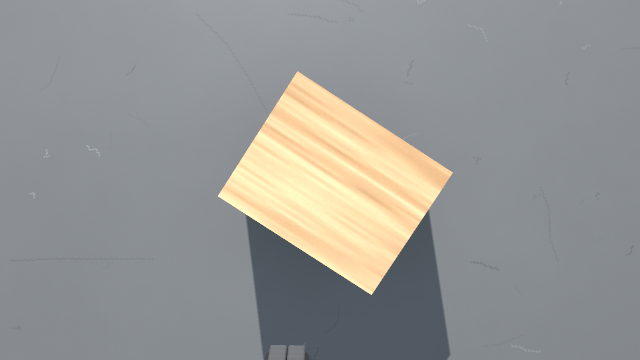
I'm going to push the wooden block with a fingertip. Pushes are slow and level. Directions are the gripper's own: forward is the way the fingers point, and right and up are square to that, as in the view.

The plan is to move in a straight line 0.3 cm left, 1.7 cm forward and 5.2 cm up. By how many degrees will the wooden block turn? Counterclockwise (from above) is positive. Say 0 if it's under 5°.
-30

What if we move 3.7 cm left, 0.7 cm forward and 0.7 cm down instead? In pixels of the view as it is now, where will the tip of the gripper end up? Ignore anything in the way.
[178, 356]

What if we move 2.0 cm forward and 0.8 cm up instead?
[292, 298]
